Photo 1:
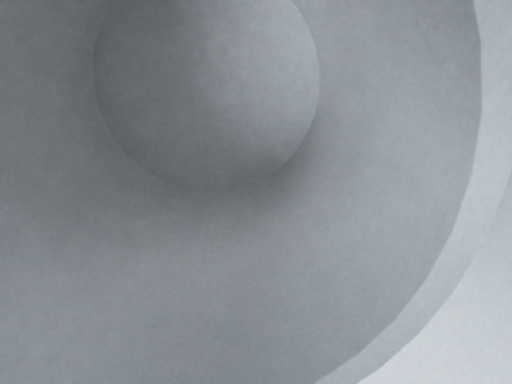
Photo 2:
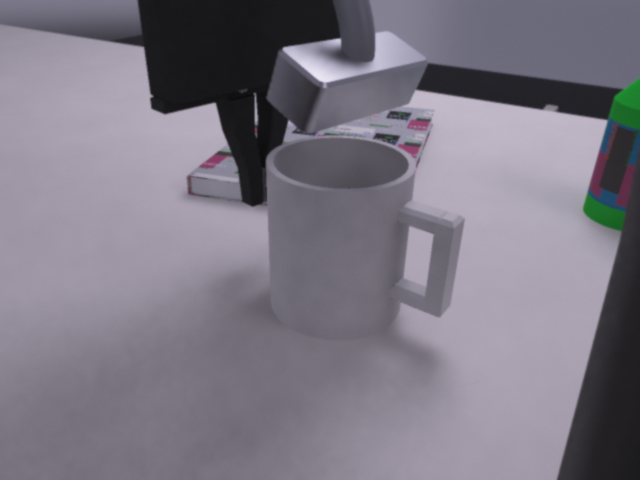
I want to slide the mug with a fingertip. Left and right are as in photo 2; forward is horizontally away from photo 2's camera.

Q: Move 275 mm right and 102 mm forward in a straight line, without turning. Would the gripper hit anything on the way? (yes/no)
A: yes
